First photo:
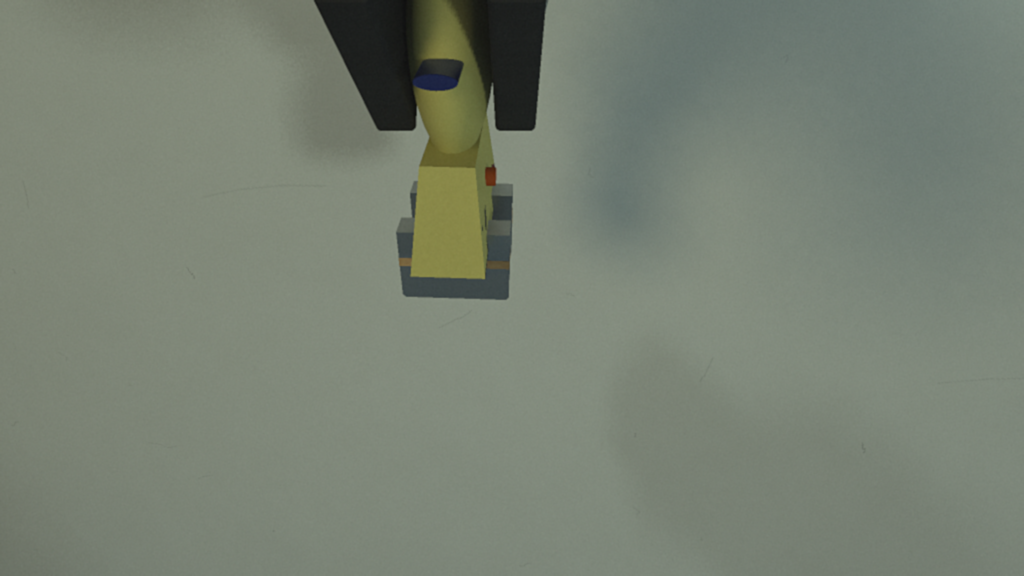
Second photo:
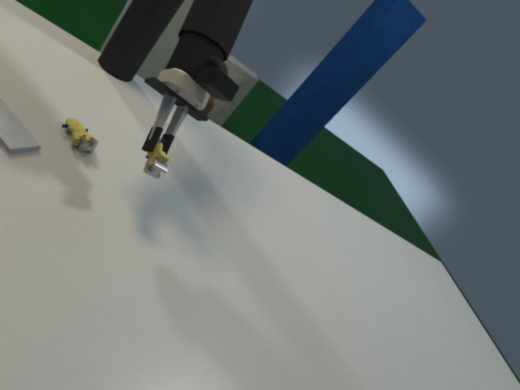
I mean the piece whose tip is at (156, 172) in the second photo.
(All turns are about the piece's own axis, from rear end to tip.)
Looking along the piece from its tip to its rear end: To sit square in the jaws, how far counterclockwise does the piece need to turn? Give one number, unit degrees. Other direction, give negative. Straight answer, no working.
-1.7
